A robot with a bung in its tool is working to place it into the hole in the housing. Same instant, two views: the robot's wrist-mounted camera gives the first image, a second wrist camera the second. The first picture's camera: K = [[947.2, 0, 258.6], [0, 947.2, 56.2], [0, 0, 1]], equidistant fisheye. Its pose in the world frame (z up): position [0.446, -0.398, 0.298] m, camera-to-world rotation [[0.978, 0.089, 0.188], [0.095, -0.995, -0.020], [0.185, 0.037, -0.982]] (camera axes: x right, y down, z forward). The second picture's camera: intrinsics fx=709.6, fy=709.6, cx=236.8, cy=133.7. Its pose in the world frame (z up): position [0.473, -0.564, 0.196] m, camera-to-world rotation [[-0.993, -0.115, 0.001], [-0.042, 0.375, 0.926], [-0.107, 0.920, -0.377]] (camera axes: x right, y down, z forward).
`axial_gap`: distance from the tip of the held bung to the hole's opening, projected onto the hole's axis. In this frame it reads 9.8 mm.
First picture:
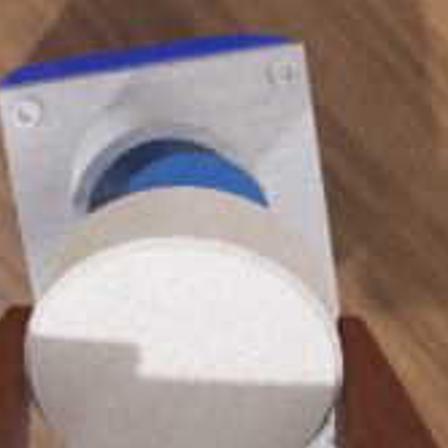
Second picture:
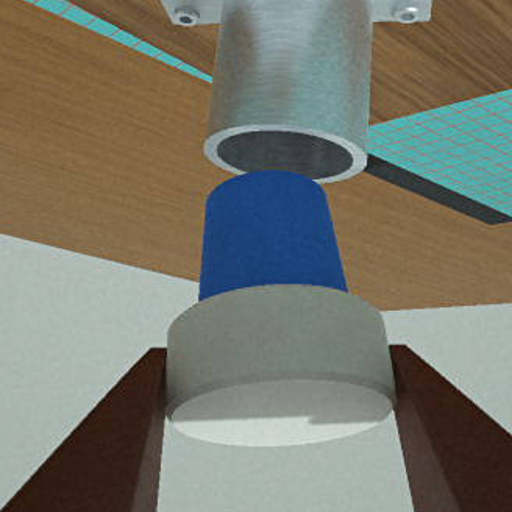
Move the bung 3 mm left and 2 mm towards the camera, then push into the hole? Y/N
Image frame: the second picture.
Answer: No. That move goes the wrong way. Tilt the bung's rear end 8 degrees left and 15 degrees away from the camera, pivoting on its tip. Move the bung 3 mm right and 2 mm towards the camera. Then guide it straight in.
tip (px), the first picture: (194, 223)
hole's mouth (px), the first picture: (170, 220)
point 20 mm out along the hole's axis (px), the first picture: (183, 249)
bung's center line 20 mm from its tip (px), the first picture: (188, 290)
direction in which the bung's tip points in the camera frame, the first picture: [-0.03, -0.30, 0.95]
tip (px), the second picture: (266, 204)
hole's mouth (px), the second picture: (284, 157)
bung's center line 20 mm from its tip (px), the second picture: (272, 298)
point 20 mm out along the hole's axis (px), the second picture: (275, 254)
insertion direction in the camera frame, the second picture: [0.11, -0.92, 0.38]
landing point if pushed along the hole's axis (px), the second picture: (270, 158)
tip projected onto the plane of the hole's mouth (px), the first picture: (187, 211)
